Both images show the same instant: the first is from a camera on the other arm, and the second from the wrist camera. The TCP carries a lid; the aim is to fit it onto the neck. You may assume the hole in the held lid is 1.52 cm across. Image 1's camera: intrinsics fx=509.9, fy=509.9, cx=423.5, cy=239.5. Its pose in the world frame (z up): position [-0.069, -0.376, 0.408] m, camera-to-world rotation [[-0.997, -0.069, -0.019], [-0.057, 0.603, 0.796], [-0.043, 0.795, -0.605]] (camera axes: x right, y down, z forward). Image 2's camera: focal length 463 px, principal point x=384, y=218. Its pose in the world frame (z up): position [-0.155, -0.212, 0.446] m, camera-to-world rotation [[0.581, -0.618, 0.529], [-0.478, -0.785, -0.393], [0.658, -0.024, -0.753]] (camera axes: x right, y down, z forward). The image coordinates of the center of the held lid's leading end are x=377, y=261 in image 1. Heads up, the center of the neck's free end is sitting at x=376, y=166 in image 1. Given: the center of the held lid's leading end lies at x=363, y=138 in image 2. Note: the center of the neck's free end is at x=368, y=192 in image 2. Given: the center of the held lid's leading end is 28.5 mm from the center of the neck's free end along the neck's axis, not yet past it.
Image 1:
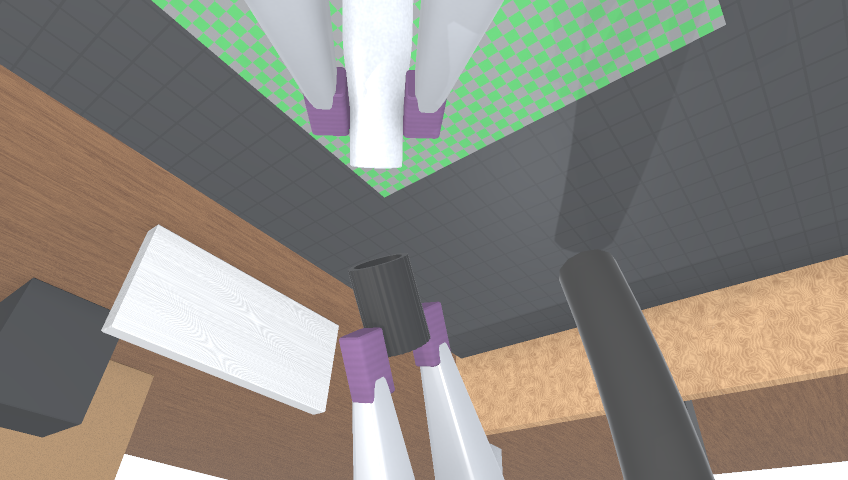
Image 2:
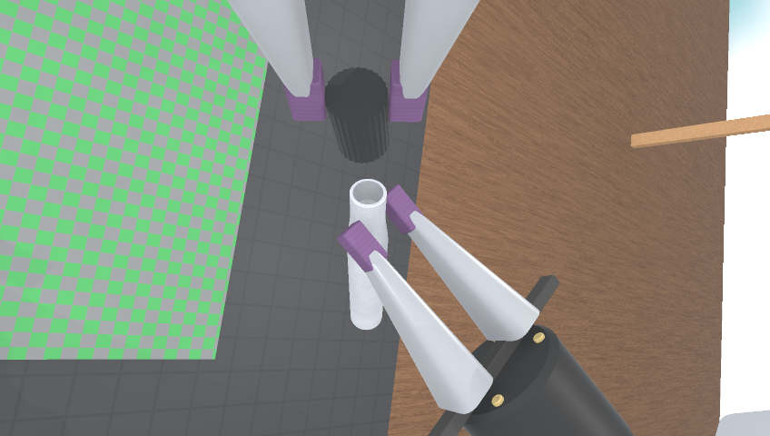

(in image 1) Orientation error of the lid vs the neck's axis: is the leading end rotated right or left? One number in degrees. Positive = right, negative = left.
-16
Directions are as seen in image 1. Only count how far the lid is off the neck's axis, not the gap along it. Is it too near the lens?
No
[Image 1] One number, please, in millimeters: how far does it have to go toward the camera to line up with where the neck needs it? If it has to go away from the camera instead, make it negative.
+1.7 mm
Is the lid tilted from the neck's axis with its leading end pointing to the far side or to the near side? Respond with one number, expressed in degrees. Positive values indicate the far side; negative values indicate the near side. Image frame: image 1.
8
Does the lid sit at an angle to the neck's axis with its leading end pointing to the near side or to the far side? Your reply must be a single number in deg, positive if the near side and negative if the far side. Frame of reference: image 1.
-8
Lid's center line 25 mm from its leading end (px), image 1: x=399, y=340
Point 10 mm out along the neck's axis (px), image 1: x=375, y=201
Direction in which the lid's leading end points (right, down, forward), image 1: [-0.25, -0.96, -0.10]
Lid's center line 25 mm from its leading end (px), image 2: x=356, y=97
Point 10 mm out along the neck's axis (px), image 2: x=368, y=175
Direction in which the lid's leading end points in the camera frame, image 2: [0.04, 0.33, 0.94]
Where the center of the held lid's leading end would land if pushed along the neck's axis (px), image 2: x=363, y=191
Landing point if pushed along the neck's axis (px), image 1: x=379, y=165
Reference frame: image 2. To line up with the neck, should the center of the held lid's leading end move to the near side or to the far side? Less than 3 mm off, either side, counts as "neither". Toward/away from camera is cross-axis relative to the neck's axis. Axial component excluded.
neither
